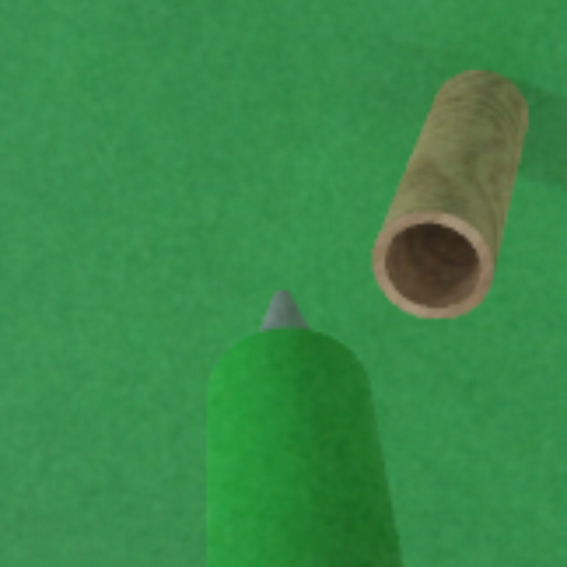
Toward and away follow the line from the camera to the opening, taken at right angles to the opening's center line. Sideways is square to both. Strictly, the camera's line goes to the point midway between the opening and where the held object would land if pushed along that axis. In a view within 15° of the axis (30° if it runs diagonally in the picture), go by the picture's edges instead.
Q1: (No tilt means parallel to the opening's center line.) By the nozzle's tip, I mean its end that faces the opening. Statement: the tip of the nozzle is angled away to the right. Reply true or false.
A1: false

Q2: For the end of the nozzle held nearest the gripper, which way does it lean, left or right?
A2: right

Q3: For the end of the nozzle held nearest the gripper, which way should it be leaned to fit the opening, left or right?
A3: left

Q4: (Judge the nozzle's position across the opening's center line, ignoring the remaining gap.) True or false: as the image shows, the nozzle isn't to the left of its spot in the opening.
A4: False

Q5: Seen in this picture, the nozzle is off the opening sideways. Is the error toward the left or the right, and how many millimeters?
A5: Toward the left, 17 mm

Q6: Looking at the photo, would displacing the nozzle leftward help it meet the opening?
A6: No

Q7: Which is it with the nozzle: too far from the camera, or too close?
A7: Too close to the camera, 2 mm.
